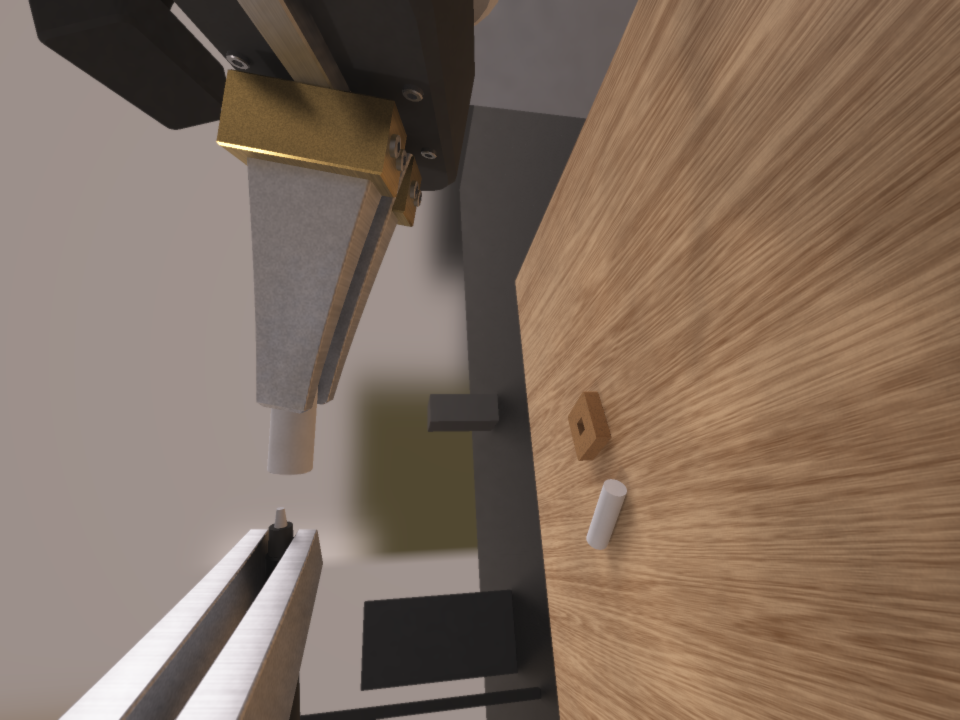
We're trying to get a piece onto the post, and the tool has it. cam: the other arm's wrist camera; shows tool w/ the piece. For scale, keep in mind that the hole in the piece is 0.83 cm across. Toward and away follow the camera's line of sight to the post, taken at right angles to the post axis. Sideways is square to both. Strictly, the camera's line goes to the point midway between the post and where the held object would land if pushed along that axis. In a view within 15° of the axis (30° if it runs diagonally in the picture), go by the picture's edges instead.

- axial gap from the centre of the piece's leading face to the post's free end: 9.8 mm
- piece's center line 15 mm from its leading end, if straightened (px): [289, 417]

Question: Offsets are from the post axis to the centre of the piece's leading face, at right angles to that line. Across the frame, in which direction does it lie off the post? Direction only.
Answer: right

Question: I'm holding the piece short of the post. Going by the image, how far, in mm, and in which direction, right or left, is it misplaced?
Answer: 2.7 mm, right
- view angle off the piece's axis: 75.4°
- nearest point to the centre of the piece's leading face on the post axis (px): [279, 473]

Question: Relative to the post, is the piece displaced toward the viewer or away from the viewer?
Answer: Away from the viewer
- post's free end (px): [280, 508]
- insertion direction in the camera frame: [0.00, 1.00, 0.04]
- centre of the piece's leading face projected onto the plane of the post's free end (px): [290, 503]

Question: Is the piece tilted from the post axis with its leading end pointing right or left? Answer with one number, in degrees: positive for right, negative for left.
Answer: -4.4

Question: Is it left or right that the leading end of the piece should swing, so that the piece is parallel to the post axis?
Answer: right
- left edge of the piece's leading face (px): [266, 470]
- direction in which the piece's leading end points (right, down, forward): [-0.07, 1.00, 0.01]
